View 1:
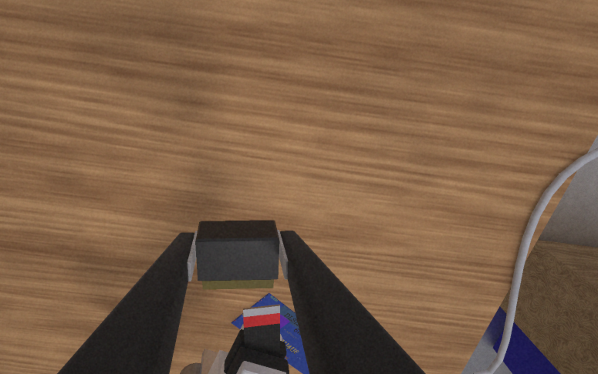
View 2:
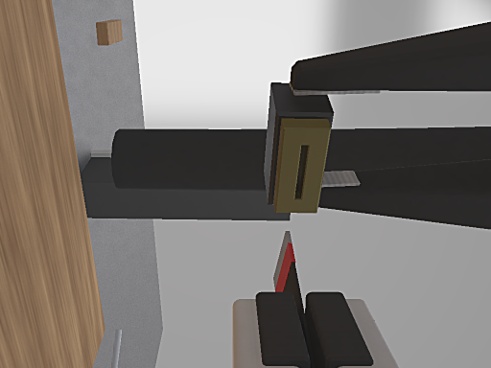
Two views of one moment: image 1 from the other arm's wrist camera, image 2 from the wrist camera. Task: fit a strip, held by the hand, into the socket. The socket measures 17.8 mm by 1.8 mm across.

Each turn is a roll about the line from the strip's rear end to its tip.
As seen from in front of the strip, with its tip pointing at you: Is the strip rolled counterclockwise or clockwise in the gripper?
Counterclockwise
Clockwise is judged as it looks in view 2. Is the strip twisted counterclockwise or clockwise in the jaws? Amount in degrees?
7° clockwise
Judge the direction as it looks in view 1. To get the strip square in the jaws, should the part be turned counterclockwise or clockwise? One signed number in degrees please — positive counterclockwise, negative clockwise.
-7
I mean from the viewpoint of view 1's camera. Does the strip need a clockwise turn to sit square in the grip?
Yes
